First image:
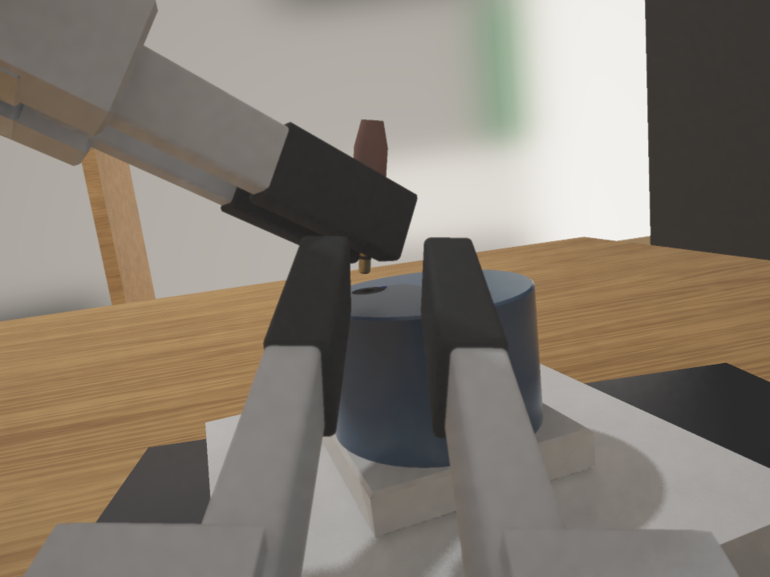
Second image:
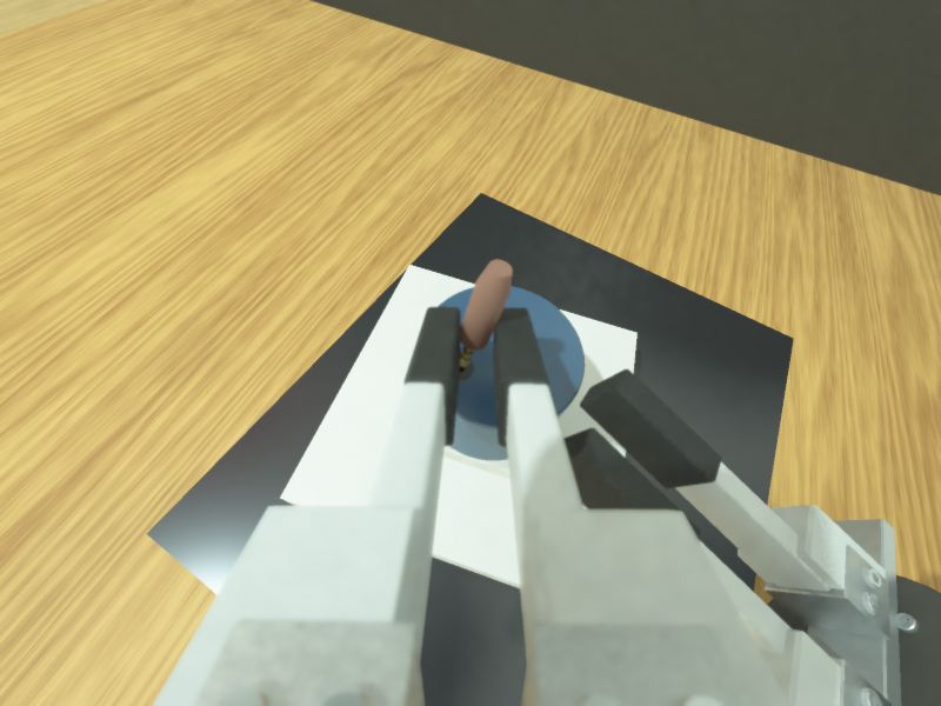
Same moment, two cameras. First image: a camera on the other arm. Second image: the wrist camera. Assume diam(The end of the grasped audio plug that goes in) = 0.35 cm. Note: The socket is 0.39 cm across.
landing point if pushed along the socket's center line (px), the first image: [366, 291]
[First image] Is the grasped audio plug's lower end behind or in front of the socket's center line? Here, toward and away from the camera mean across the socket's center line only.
in front
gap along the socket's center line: 6 mm
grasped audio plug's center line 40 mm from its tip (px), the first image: [372, 127]
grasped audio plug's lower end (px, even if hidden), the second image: [463, 363]
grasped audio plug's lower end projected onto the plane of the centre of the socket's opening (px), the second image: [462, 371]
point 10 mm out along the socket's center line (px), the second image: [461, 353]
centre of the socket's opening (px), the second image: [459, 367]
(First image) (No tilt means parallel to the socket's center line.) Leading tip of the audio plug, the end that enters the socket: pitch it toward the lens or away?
Toward the lens
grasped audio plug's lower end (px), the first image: [364, 273]
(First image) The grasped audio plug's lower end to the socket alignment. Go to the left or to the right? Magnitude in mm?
right, 1 mm
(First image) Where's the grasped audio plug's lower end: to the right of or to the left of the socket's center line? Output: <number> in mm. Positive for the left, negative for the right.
+1
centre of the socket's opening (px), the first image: [368, 290]
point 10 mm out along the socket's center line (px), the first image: [364, 256]
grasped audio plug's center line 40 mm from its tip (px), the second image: [498, 273]
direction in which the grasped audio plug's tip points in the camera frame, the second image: [-0.24, 0.59, 0.77]
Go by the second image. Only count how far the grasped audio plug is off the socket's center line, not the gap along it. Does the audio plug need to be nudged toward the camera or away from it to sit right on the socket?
Away from it
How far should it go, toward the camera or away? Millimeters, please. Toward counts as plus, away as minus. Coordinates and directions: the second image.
-1 mm
